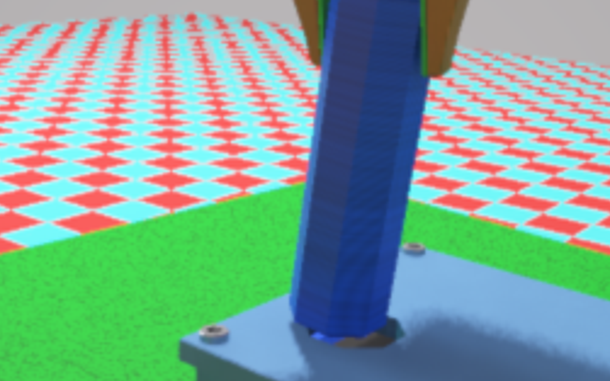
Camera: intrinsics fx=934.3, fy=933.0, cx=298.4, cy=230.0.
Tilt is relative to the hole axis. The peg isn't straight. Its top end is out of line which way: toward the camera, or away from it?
toward
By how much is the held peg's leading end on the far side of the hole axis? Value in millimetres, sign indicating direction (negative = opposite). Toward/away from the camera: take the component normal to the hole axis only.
-0.5
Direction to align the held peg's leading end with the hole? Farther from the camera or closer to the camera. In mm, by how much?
Farther, 0.5 mm
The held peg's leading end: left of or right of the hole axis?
Left
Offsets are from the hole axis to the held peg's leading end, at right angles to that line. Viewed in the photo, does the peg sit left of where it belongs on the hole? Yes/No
Yes
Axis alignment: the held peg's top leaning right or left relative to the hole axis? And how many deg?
Right, 5°
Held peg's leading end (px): (336, 316)
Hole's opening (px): (354, 327)
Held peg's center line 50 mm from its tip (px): (369, 105)
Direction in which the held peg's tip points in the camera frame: [-0.13, 0.92, 0.37]
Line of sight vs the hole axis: 66°
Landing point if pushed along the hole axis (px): (335, 326)
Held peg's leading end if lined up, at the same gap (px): (355, 317)
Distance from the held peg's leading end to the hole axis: 4.4 mm
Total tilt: 6°
